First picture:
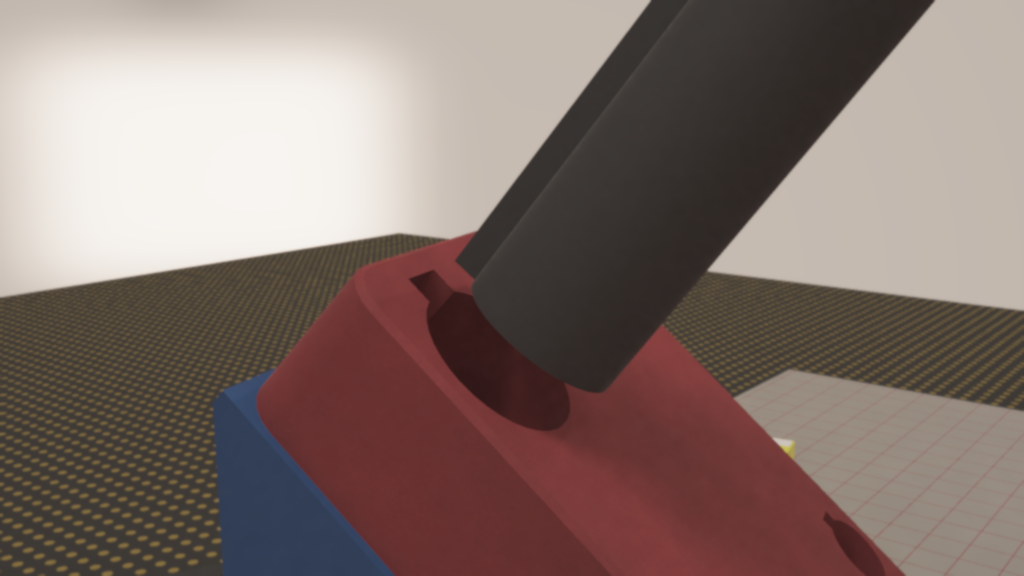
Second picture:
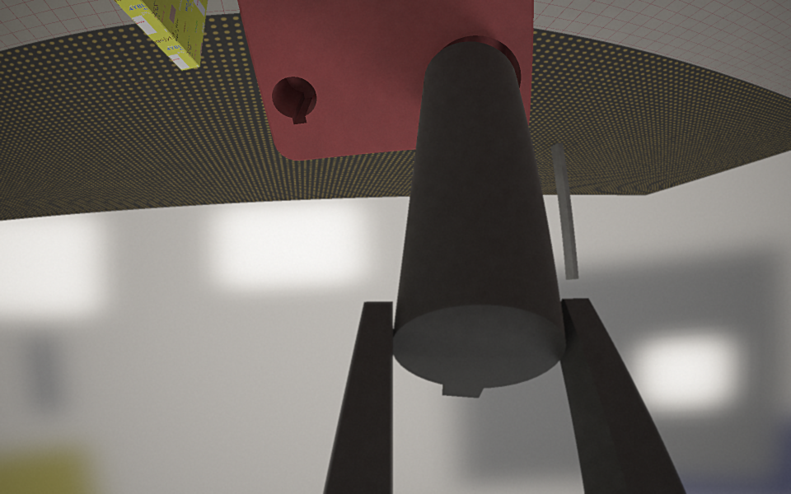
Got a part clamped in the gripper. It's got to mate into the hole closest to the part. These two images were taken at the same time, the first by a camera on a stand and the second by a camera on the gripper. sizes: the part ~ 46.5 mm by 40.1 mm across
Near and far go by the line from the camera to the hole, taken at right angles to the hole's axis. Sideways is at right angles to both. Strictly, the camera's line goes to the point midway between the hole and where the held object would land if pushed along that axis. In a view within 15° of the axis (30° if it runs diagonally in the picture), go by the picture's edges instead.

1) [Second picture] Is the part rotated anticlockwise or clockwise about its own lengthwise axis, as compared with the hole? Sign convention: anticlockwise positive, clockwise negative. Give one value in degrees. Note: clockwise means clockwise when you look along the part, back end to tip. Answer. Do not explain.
-8

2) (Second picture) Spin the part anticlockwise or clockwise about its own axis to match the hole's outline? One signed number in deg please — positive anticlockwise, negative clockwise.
8

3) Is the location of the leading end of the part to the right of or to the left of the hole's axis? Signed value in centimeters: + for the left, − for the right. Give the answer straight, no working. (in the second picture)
0.27

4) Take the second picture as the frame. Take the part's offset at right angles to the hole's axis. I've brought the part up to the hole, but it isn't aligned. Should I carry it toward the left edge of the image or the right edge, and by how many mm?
The right edge, 2.7 mm

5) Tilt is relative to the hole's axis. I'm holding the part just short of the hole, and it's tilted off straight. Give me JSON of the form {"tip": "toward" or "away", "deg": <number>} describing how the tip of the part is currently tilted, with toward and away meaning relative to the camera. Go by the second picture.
{"tip": "toward", "deg": 3}

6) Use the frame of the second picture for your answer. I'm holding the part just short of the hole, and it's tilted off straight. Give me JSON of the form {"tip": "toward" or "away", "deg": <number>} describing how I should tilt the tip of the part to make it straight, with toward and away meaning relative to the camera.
{"tip": "away", "deg": 3}

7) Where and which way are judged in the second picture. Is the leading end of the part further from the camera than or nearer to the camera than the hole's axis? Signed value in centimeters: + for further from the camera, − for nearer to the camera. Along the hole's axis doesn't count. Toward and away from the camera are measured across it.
-0.36

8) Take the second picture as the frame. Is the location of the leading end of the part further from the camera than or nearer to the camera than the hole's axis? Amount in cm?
0.36 cm nearer

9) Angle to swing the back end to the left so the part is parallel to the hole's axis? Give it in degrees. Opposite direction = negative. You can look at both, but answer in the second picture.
-8

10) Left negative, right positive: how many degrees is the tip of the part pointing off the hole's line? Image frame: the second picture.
8°
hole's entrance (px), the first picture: (500, 358)
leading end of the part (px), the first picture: (540, 334)
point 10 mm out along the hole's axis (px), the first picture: (526, 330)
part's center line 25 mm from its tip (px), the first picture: (606, 252)
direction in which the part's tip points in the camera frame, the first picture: [-0.59, 0.76, 0.28]
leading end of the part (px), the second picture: (470, 83)
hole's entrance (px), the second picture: (475, 80)
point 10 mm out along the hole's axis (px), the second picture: (478, 88)
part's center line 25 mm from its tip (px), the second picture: (472, 113)
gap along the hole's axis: 1.03 cm
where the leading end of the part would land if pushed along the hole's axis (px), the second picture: (467, 75)
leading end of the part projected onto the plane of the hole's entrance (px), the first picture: (513, 362)

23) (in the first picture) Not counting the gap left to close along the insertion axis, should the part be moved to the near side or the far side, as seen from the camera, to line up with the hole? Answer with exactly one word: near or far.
near

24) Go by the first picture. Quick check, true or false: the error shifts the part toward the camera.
False

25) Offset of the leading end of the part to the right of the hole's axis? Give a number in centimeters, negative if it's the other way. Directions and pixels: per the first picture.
0.29

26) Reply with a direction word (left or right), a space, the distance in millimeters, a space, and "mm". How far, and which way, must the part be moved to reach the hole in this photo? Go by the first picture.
left 2.9 mm
